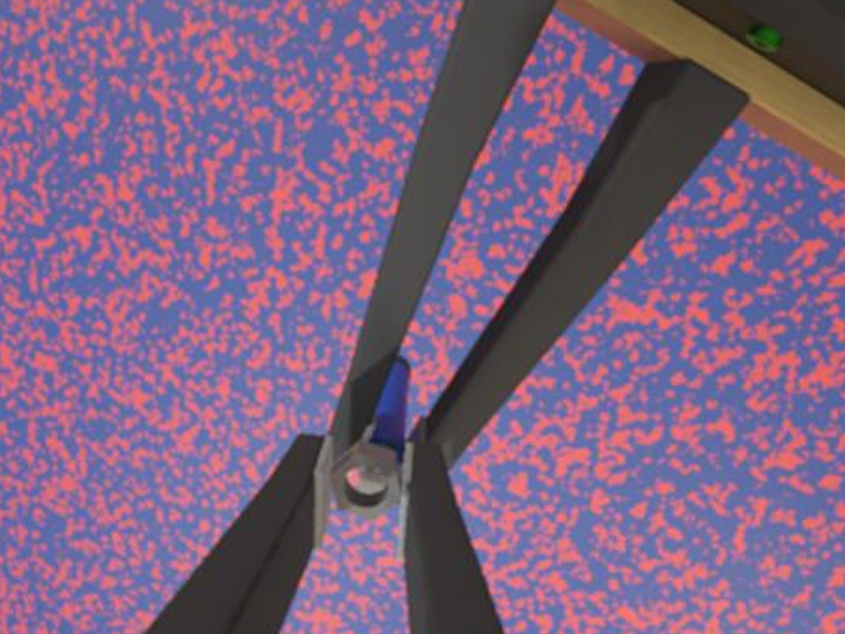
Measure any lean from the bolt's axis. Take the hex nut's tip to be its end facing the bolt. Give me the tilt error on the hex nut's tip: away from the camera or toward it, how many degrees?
Away from the camera, 9°

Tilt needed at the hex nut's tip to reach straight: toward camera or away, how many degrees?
Toward, 9°

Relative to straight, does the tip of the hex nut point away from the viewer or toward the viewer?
away

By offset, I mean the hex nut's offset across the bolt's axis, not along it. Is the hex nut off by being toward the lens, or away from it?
Toward the lens, 5.2 mm.

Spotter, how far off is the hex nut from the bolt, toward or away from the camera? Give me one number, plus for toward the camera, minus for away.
+5.2 mm

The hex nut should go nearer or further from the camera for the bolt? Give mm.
Further, 5.2 mm.

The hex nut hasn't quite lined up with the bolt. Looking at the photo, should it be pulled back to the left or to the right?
It should be pulled back to the right.
